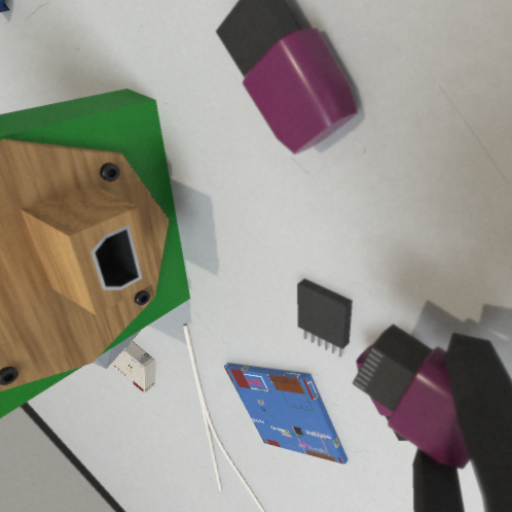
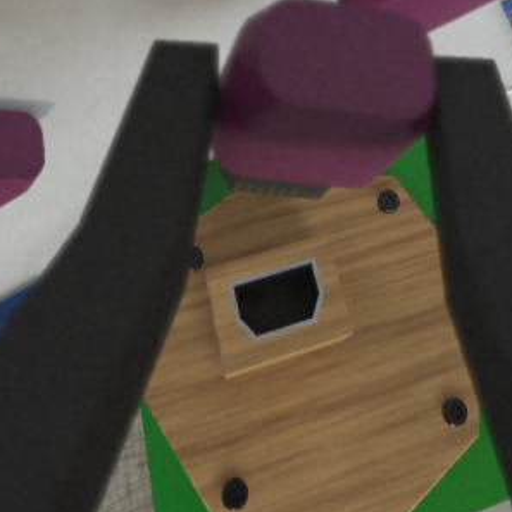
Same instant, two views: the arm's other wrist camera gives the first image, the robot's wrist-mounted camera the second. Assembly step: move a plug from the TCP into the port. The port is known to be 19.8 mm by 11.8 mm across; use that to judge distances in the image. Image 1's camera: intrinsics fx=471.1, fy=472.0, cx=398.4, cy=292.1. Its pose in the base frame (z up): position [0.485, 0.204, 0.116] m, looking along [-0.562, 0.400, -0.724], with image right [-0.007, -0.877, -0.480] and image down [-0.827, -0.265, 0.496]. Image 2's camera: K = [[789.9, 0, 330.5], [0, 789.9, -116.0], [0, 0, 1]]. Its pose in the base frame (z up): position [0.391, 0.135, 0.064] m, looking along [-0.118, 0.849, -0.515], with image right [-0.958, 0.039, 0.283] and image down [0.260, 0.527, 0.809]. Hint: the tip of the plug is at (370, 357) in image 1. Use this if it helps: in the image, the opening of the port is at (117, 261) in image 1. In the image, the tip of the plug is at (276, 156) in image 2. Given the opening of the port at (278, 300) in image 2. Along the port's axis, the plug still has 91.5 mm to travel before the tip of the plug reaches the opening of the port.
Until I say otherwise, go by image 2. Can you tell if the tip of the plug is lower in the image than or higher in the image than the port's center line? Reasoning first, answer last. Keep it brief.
Tip at (276, 156), port at (278, 300)
Gap along the axis ≈ 91.5 mm
Pushed straight in, it lands at (250, 261)
Its miss has a component of 38.8 px toward the top of the picture
Scale that way ≈ 4.52 px/mm
Offset = 38.8 / 4.52 = 8.6 mm
Answer: higher
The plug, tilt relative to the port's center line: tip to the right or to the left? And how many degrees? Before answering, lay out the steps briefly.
Tip at (276, 156)
30 mm back along its center line: (332, 79)
If it were straight, that would be at (293, 87)
The difference has a component of 39.8 px to the right
At about 8.08 px/mm, that's 39.8 / 8.08 = 4.9 mm
Its tail end leans asin(4.9 / 30) = 9° that way, so its tip points to the left
Answer: left, 9°
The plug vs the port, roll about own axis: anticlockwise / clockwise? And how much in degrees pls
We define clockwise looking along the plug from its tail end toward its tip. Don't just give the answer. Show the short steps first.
Across its tip, its midline runs from (213, 148) to (337, 164)
Matched to the port, that would run from (214, 170) to (334, 144)
So it's rolled about 19° clockwise
Answer: clockwise, 19°
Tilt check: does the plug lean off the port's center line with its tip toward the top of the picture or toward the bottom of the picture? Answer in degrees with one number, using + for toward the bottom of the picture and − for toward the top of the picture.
3
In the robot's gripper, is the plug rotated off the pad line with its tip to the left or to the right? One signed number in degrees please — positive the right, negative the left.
-13
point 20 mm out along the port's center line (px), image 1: (160, 286)
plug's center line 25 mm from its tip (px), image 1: (445, 408)
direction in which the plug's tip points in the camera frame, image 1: [-0.83, -0.53, 0.19]
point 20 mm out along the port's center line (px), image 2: (285, 288)
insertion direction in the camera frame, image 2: [-0.13, 0.56, 0.82]
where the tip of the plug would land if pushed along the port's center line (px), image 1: (141, 237)
